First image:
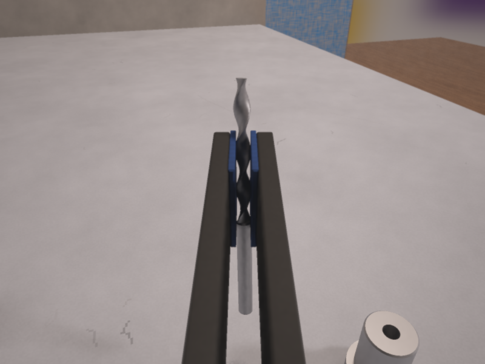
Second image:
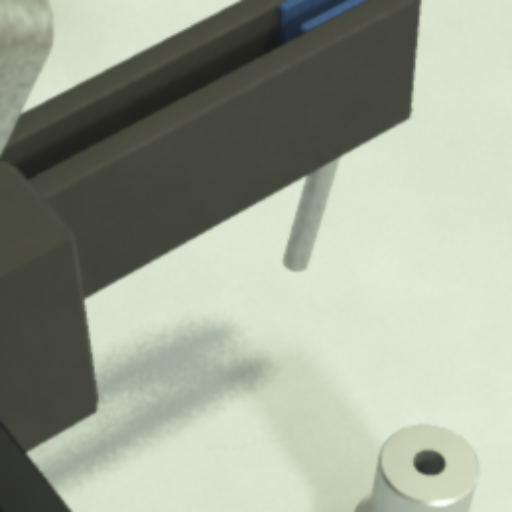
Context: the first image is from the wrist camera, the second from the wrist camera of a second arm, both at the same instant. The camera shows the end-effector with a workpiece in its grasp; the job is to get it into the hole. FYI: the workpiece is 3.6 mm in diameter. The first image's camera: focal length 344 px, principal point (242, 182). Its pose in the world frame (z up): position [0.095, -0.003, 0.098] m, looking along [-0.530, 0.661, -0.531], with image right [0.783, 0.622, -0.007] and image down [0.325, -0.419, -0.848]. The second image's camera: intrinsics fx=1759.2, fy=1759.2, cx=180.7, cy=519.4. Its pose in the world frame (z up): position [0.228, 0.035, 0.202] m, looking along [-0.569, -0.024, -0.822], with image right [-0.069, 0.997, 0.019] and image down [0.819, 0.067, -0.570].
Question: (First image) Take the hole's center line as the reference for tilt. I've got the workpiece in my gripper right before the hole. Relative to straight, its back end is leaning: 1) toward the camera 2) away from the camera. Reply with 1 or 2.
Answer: 2
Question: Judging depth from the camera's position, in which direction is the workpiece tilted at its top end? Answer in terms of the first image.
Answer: Away from the camera's position
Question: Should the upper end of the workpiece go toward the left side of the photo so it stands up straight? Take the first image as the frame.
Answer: No
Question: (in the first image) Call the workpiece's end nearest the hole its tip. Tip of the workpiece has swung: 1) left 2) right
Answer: 2
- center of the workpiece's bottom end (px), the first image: (245, 310)
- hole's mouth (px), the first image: (391, 331)
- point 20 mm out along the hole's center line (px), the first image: (411, 274)
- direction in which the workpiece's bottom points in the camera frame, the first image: [0.02, 0.94, 0.35]
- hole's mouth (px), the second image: (429, 462)
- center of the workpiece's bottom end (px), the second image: (294, 265)
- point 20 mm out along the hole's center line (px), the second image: (451, 362)
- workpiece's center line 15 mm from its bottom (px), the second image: (319, 178)
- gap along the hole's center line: 1.8 mm
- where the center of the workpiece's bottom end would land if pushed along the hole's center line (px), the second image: (293, 274)
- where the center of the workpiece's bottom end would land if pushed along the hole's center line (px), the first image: (245, 315)
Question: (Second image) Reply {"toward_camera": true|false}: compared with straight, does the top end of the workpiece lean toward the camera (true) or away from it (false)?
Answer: {"toward_camera": false}
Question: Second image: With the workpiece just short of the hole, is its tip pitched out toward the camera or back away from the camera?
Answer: Out toward the camera
